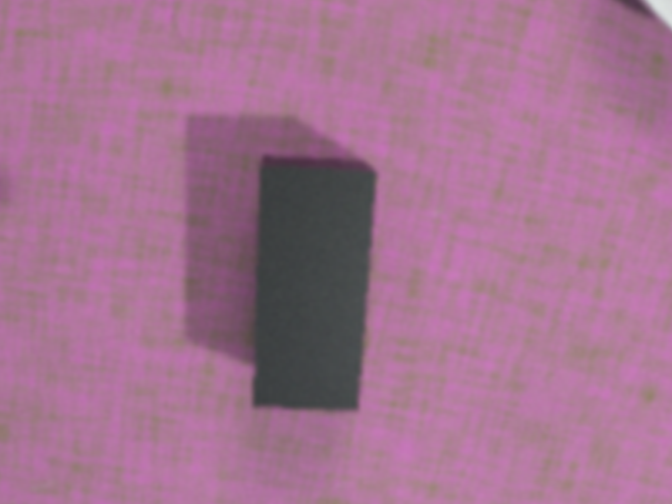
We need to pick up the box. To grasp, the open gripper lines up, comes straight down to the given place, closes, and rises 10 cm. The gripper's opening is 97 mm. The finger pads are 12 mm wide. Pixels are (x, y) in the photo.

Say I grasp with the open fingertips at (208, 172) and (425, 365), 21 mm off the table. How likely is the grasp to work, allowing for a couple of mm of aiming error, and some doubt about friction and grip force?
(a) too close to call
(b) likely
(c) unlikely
a
